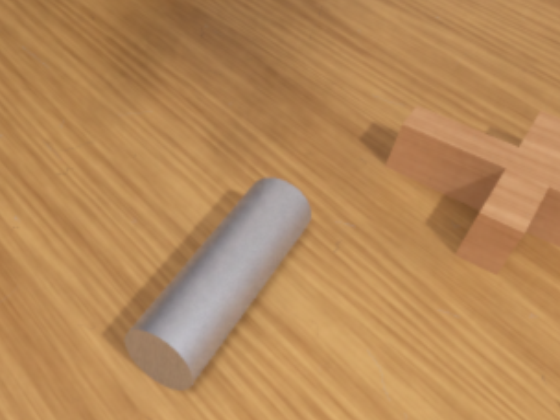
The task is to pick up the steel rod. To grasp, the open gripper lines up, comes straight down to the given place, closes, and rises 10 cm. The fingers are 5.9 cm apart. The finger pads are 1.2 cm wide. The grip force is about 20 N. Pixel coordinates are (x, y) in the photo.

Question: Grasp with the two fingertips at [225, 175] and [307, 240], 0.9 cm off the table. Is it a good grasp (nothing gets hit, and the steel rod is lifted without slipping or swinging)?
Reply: No
